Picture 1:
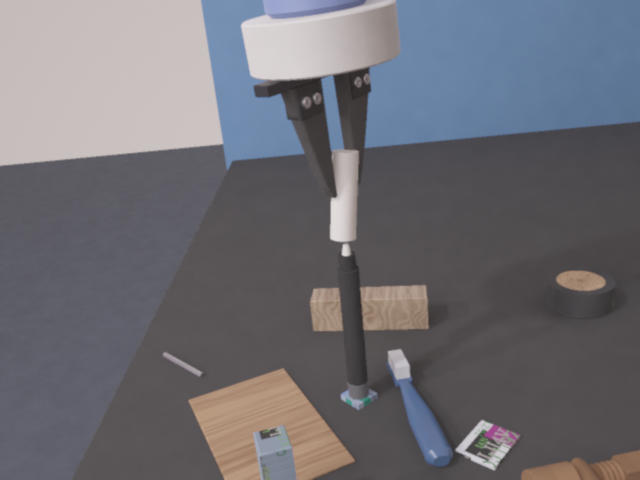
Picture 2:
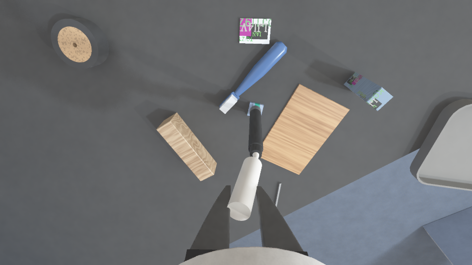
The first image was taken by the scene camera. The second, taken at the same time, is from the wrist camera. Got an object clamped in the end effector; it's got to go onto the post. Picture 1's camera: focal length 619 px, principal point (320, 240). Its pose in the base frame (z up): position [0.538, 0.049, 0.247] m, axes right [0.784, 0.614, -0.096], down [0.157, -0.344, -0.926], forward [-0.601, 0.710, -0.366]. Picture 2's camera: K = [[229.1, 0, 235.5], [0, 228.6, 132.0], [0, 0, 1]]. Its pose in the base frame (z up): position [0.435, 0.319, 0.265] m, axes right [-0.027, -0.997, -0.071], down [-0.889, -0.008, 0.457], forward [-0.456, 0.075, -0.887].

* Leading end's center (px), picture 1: (343, 238)
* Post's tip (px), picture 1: (345, 244)
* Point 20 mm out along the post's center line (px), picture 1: (343, 212)
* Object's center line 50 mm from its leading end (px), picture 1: (345, 154)
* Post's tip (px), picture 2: (255, 159)
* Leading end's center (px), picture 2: (252, 164)
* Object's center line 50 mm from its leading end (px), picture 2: (239, 209)
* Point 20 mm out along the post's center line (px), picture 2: (256, 174)
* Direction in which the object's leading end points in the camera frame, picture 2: [0.23, -0.43, 0.87]
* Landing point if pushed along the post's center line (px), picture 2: (252, 162)
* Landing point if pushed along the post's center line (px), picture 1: (343, 242)
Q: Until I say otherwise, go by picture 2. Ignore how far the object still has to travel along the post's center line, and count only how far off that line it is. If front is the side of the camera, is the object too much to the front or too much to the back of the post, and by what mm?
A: Too much to the back, 3.7 mm.
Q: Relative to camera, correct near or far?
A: Near
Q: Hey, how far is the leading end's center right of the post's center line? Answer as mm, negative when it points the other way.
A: -2.7
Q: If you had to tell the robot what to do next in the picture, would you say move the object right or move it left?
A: I'd say move it right.
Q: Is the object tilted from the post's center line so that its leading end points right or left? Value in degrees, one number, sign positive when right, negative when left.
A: 9
